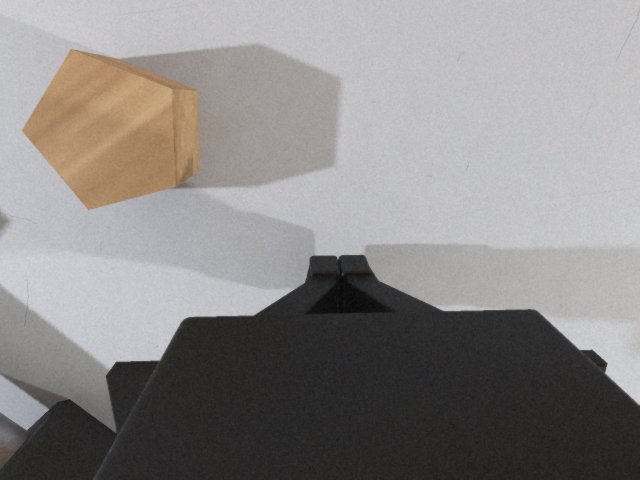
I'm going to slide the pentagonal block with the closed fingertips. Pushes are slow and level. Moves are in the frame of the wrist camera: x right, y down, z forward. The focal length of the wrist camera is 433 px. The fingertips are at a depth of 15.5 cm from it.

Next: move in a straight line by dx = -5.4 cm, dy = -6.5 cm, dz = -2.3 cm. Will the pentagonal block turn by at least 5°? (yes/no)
yes

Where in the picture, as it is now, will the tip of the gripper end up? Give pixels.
(164, 80)
